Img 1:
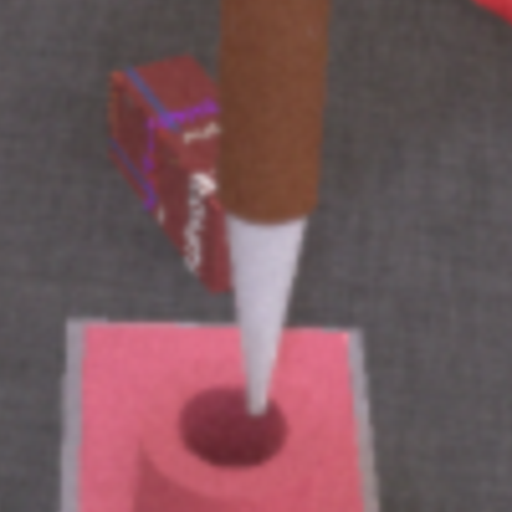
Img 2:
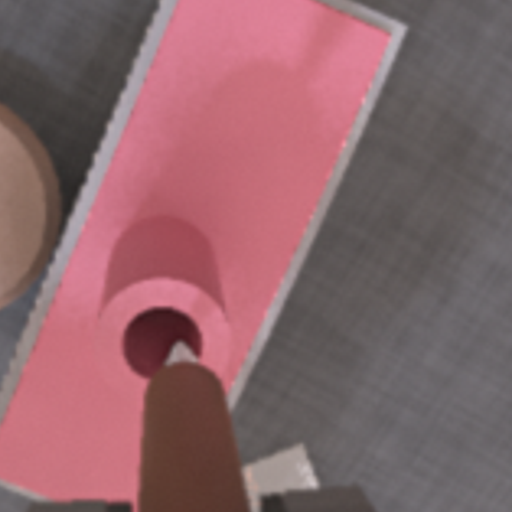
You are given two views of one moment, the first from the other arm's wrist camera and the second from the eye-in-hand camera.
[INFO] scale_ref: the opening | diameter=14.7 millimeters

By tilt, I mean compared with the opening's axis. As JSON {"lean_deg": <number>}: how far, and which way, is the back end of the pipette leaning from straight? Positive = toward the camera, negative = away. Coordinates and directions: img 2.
{"lean_deg": 7}
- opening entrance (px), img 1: (232, 426)
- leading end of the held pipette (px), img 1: (256, 408)
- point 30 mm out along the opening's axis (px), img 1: (251, 260)
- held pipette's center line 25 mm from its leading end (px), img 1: (263, 255)
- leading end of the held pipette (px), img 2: (180, 348)
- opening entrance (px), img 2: (162, 344)
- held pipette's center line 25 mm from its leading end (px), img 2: (183, 384)
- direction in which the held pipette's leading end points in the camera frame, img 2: [0.05, -0.06, 1.00]
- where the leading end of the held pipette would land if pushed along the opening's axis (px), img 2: (180, 344)
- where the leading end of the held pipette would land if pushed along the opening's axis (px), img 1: (254, 419)
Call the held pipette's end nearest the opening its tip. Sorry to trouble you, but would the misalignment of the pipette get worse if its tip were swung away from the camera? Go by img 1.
No
